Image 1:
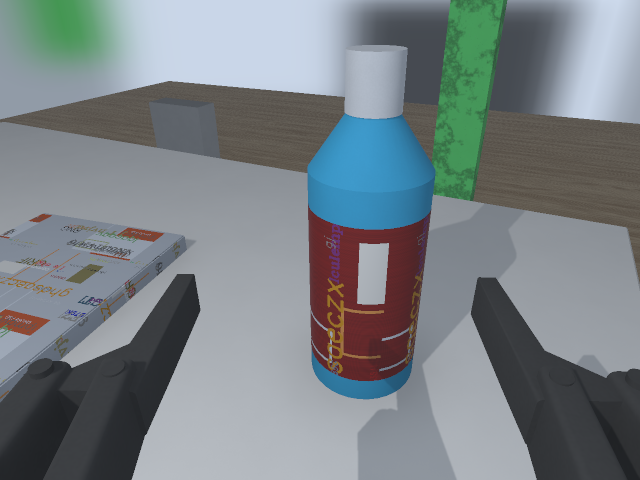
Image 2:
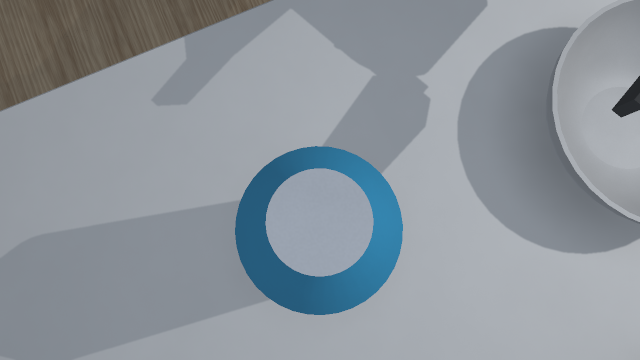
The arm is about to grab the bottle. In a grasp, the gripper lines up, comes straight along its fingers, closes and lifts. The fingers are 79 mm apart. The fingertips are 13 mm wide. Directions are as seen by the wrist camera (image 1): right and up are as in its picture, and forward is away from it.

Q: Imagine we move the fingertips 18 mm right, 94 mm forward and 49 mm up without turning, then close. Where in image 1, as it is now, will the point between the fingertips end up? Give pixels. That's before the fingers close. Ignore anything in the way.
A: (365, 171)

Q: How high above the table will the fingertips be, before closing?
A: 134 mm

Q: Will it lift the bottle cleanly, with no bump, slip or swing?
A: Yes

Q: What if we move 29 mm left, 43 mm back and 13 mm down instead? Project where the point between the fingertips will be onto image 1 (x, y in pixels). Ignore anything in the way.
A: (191, 389)

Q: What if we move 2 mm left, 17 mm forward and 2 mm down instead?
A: (325, 295)
